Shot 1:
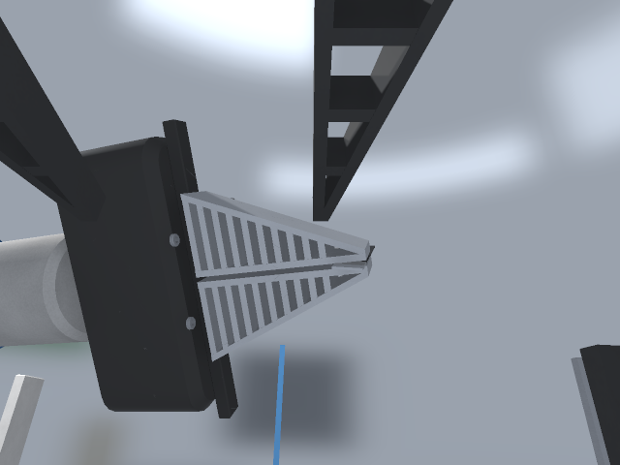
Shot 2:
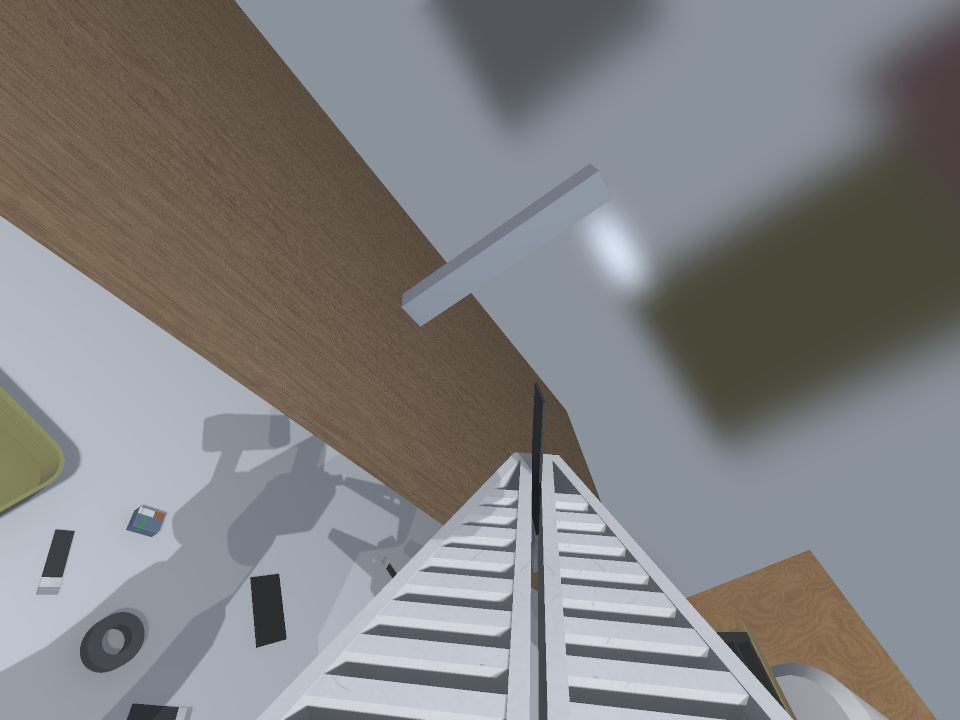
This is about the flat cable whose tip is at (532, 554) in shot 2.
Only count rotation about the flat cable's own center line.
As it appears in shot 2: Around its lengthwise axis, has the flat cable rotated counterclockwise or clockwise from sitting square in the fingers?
Counterclockwise
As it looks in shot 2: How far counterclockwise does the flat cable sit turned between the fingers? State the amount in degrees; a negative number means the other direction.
8.4
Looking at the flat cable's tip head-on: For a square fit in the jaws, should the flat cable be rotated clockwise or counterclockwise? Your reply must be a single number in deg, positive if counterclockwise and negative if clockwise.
8.4
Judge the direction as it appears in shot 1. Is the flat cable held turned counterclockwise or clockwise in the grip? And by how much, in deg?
8.4 degrees clockwise
